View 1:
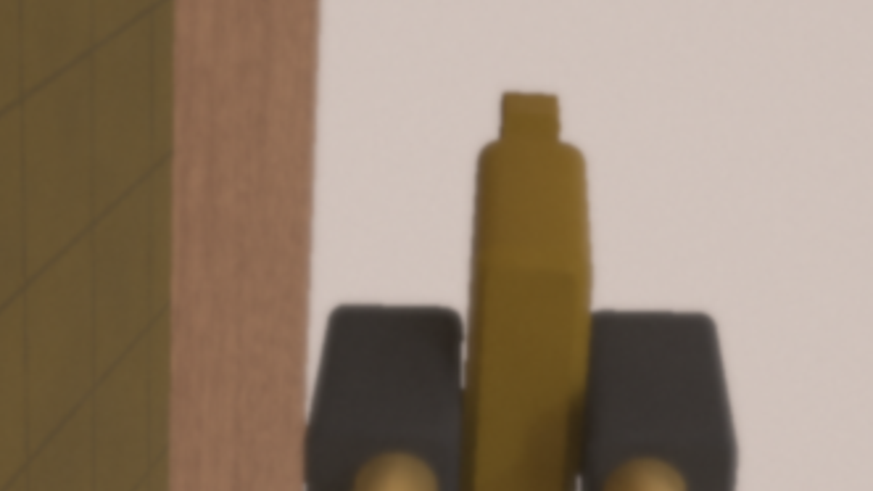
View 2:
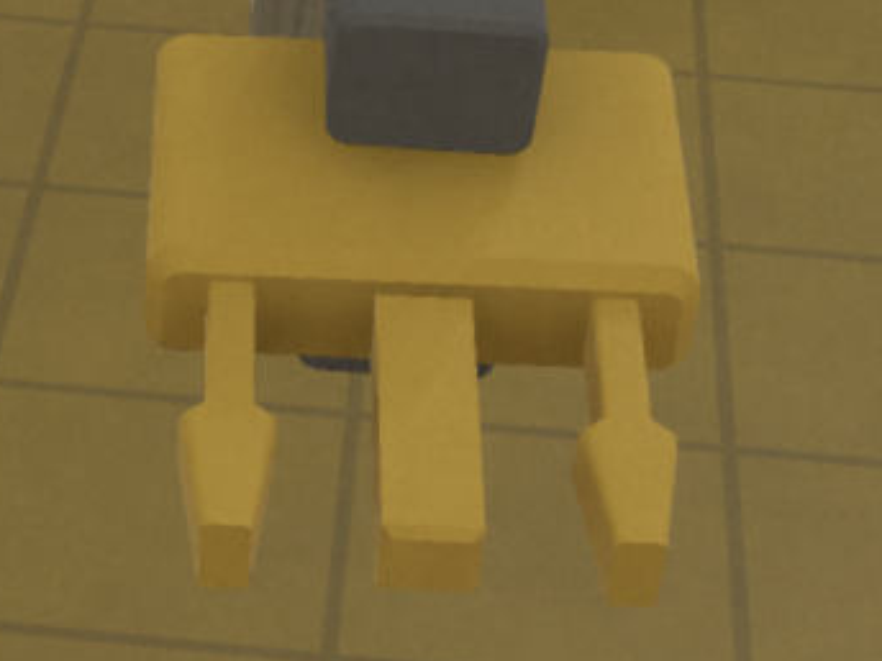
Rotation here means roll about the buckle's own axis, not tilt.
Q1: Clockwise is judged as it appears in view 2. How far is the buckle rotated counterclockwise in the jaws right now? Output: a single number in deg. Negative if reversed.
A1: 2
